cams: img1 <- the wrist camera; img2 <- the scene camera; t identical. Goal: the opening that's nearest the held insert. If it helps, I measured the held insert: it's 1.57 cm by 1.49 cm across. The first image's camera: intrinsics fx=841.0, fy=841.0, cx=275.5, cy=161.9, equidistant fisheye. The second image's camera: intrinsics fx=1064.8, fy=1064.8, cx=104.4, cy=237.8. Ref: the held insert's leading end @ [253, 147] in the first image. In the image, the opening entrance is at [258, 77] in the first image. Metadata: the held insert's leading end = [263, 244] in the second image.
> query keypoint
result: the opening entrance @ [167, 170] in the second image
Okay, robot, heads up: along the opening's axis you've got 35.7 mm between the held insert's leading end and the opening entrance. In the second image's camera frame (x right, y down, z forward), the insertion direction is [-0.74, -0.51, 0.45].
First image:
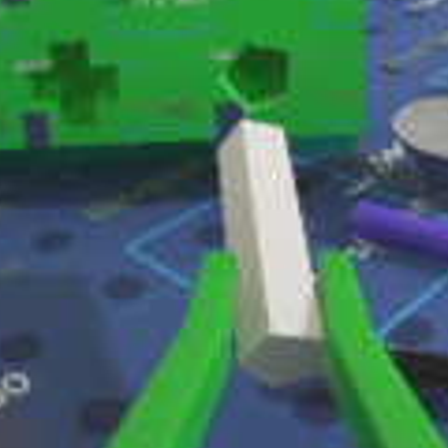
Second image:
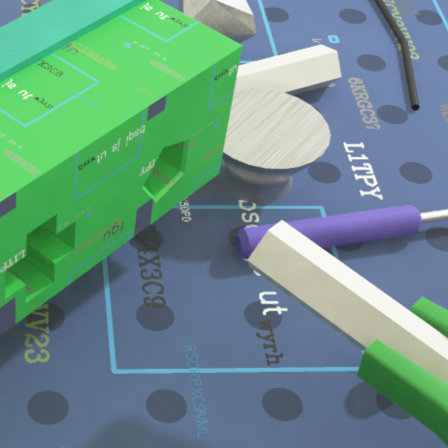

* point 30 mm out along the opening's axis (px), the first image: [259, 125]
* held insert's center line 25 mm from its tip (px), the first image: [264, 218]
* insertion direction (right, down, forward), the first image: [-0.03, -0.47, 0.88]
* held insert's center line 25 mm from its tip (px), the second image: [340, 299]
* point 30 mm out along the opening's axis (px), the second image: [251, 223]
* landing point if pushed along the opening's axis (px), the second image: [162, 180]
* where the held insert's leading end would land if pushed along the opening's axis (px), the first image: [253, 86]
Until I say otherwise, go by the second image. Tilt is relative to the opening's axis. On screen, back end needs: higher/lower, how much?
Higher, 3°
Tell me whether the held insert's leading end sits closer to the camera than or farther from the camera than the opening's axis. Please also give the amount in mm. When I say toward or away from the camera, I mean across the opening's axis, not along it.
0.9 mm farther
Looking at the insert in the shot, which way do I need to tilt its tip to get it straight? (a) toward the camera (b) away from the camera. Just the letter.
b
